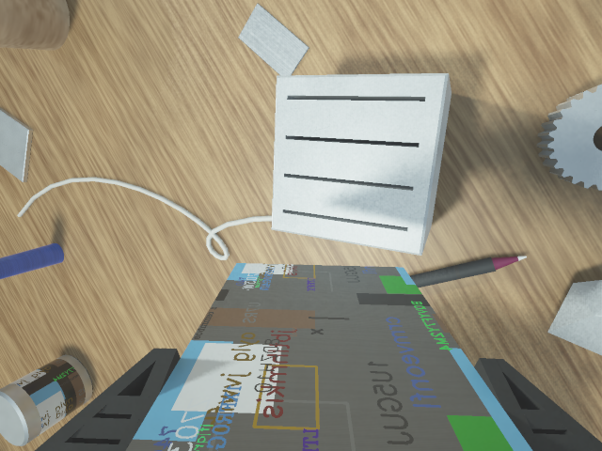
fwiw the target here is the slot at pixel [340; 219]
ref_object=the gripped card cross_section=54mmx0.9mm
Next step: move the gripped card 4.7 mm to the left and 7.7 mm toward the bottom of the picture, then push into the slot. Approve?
Not yet. That move goes the wrong way. Swing the gripped card's rear end 22° to the left, pivoting on its tip. Twist it 2° clockwise, as seen from its rear end. Shift the gripped card 4.7 mm to the left and 7.7 mm toward the top of the picture. Then slide it straight in.

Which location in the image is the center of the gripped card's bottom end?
(319, 266)

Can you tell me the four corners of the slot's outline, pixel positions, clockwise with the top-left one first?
(284, 209), (406, 227), (405, 231), (284, 212)

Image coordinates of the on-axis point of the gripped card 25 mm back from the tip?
(321, 301)

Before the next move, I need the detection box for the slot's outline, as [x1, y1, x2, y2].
[284, 209, 406, 231]

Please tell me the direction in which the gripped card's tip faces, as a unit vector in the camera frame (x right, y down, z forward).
[0.03, -0.25, 0.97]

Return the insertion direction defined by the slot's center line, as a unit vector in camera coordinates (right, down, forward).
[0.40, -0.21, 0.89]

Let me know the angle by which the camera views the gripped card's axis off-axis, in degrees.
21

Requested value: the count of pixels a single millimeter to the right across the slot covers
2.3

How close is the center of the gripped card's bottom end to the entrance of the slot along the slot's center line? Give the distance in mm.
37.2 mm

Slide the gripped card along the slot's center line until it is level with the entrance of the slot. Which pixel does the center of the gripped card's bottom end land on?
(350, 238)
